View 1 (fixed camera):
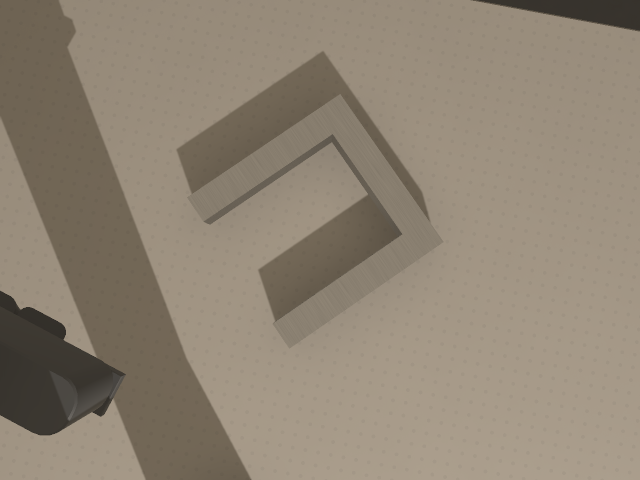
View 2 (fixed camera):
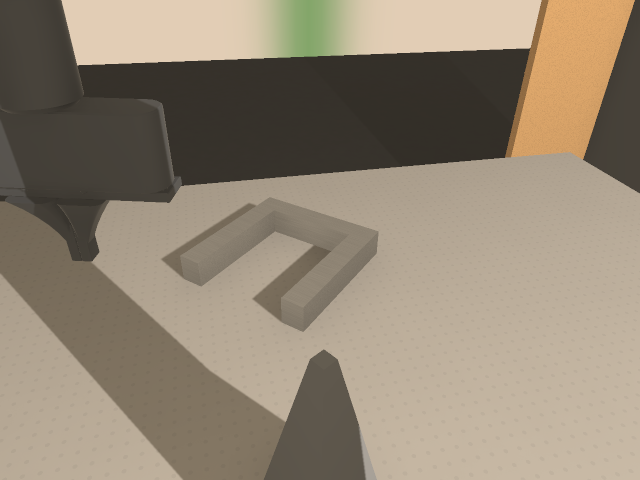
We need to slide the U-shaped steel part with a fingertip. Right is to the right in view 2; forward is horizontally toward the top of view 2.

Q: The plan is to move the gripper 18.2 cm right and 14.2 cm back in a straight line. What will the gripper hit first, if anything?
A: The plastic pyramid
